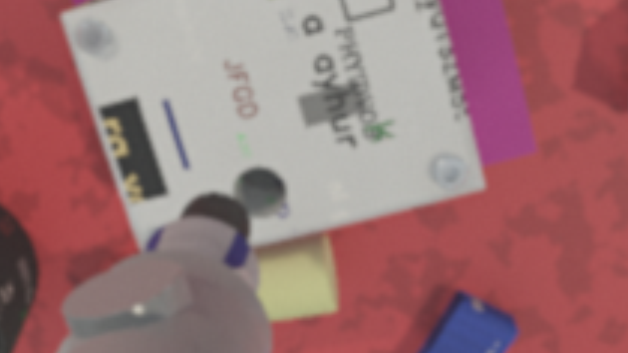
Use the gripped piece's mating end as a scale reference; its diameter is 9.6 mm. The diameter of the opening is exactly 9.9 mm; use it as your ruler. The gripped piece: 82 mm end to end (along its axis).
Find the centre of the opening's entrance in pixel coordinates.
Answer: (259, 192)
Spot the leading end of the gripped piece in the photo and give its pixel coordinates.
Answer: (215, 224)
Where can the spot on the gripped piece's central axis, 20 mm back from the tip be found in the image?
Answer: (193, 288)
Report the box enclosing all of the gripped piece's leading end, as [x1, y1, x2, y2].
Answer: [181, 192, 249, 256]
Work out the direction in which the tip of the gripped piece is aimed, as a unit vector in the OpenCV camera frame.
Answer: [0.11, -0.25, 0.96]
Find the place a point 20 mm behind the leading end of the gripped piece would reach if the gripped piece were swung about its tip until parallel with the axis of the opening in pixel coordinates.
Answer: (191, 288)
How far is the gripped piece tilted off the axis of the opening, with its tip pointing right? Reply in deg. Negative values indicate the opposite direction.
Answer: -1
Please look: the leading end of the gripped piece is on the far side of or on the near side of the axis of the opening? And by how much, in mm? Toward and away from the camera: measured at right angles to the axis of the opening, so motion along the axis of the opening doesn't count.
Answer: 10.1 mm to the near side
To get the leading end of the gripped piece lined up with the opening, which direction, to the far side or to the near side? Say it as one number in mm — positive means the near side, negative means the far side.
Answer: -10.1
